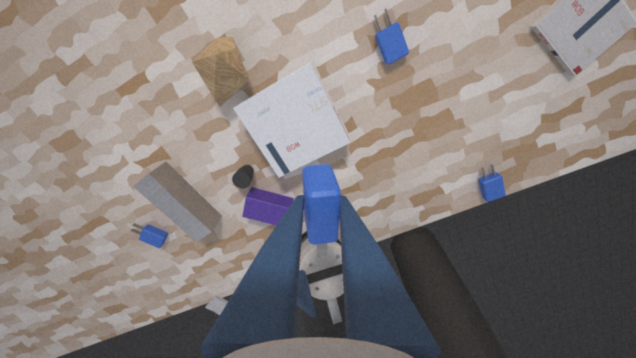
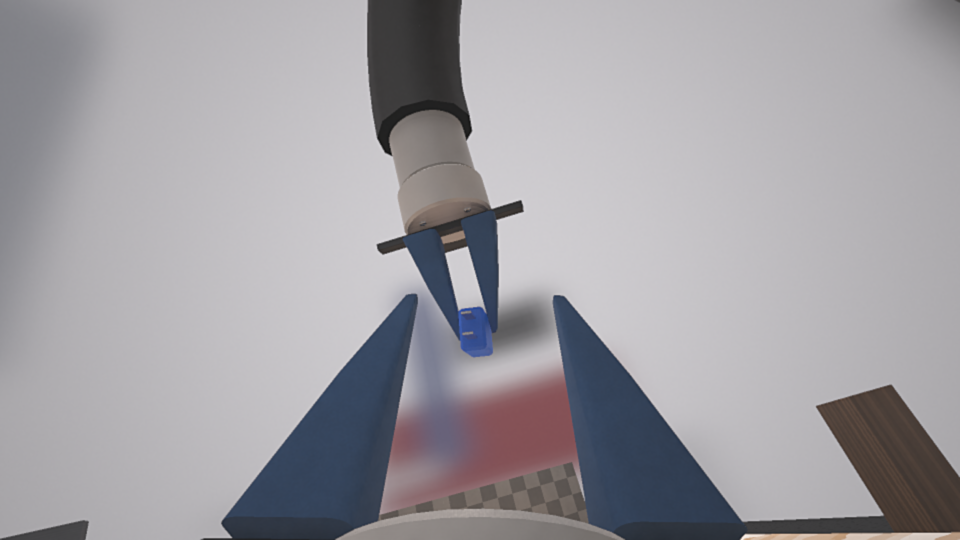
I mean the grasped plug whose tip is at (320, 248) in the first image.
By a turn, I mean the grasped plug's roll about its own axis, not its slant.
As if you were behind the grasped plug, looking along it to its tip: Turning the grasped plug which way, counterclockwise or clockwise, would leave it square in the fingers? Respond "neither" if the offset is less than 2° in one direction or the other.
Clockwise
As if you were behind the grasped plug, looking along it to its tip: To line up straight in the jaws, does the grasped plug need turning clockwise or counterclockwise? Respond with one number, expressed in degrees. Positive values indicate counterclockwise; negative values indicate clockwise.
-9.9
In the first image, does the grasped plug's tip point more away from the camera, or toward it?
Away
